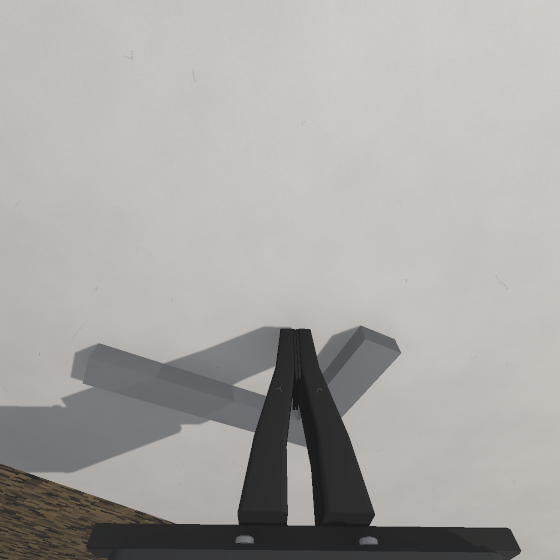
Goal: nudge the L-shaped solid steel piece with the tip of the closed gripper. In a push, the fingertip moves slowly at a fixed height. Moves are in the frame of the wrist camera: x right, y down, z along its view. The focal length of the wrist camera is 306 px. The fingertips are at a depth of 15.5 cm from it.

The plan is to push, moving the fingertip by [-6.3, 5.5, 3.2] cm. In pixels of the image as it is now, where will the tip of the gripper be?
[189, 423]

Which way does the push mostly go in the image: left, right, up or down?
left

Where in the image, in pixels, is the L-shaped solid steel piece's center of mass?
[257, 394]

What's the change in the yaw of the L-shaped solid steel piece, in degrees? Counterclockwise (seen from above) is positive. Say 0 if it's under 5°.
17

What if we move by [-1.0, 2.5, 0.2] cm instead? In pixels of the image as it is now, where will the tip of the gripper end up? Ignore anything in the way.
[274, 393]
